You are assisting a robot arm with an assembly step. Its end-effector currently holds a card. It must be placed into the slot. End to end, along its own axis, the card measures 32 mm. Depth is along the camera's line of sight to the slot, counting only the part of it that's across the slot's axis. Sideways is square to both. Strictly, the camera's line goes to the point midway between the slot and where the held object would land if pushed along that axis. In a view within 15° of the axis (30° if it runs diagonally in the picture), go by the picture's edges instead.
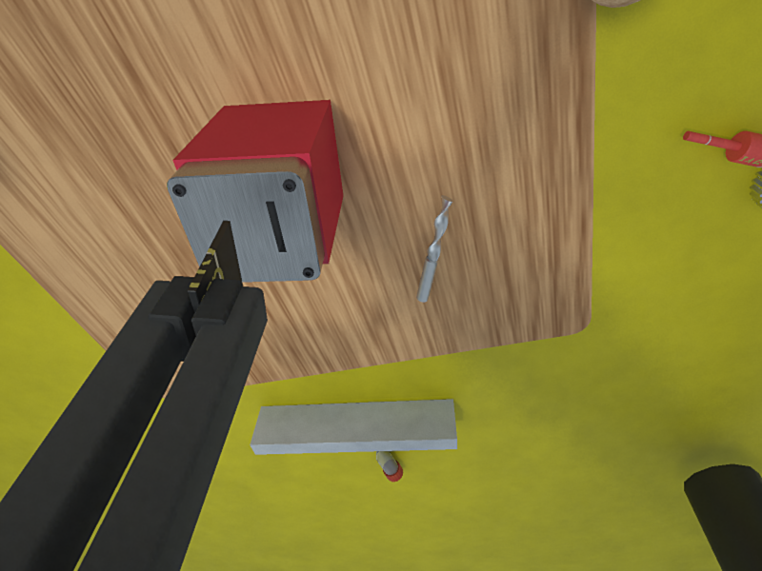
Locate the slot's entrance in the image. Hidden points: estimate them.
(276, 227)

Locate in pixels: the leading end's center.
(233, 251)

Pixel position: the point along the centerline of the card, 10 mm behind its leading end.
(224, 271)

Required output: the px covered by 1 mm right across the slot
2.4

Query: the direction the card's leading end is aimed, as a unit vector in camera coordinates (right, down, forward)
[0.02, -0.66, 0.75]

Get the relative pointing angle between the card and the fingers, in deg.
2.8

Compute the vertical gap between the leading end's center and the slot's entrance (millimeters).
45.6

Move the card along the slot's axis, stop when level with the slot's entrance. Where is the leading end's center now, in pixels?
(267, 185)

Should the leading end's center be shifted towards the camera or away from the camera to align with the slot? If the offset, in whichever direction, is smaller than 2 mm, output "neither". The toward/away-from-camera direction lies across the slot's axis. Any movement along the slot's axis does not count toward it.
away

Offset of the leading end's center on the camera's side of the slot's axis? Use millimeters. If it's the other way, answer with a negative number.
17.1

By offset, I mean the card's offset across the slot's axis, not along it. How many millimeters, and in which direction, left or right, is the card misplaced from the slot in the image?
10.3 mm, left

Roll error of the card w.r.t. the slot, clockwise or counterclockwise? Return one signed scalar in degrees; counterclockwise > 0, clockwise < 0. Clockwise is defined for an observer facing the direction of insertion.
-7.0

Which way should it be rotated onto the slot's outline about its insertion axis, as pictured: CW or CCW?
CCW

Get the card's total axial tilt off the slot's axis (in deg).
2.2

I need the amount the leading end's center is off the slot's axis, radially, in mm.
19.9
